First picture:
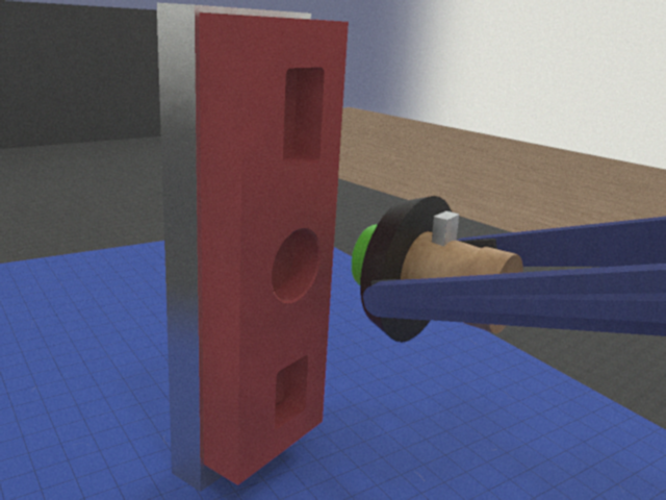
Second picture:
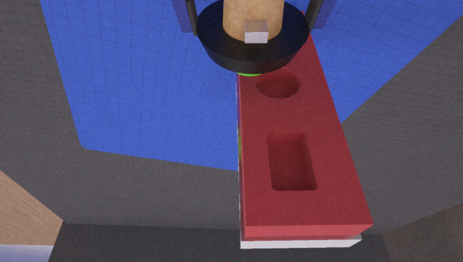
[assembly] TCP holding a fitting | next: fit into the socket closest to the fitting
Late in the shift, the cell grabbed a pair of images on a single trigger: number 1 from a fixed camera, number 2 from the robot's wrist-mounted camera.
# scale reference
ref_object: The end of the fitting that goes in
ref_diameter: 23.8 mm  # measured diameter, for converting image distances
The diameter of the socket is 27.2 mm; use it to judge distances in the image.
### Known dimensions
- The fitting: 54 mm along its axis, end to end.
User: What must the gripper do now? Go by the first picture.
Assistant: Shift the fitting 12 mm toward the bottom of the picture and 14 mm toward the viewer. Then slide it straight in.
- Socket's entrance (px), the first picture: (297, 265)
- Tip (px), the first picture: (368, 255)
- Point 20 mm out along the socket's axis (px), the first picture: (341, 280)
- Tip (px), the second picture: (249, 61)
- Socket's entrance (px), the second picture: (277, 81)
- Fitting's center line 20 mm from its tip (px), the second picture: (251, 27)
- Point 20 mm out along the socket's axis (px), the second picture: (281, 54)
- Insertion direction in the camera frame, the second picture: [0.02, 0.58, 0.81]
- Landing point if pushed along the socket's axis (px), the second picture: (248, 87)
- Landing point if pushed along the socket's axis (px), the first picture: (327, 242)
